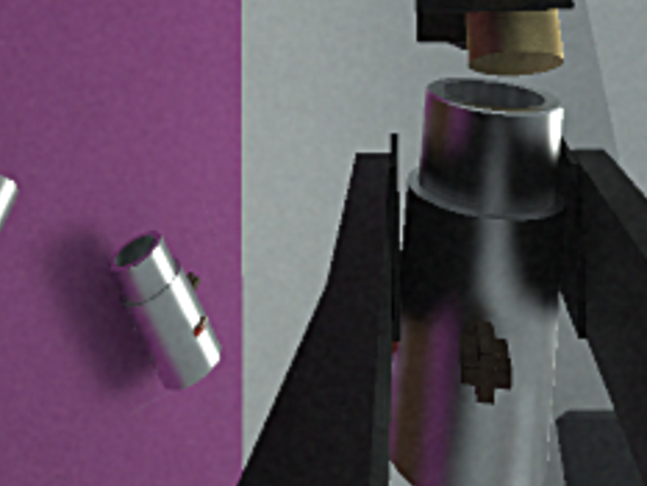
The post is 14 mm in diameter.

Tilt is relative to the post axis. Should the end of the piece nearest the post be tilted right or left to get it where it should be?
left
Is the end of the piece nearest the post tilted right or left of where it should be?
right
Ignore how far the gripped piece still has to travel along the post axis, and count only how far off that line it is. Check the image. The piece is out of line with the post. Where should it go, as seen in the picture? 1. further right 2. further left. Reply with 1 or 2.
1
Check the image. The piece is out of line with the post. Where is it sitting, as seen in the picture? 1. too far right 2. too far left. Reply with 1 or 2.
2
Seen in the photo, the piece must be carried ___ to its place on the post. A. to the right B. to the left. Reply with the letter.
A
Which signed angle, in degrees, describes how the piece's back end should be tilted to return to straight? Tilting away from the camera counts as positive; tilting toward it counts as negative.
-26°
